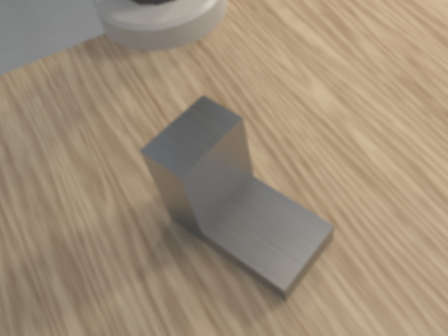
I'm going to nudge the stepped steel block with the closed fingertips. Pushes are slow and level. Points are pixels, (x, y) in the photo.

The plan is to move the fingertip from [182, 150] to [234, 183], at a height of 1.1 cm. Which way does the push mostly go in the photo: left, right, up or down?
right

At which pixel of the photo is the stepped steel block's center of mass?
[224, 191]

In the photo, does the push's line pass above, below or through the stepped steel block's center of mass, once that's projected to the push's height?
Above it

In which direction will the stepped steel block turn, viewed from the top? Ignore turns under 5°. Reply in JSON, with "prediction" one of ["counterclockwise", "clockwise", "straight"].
{"prediction": "clockwise"}
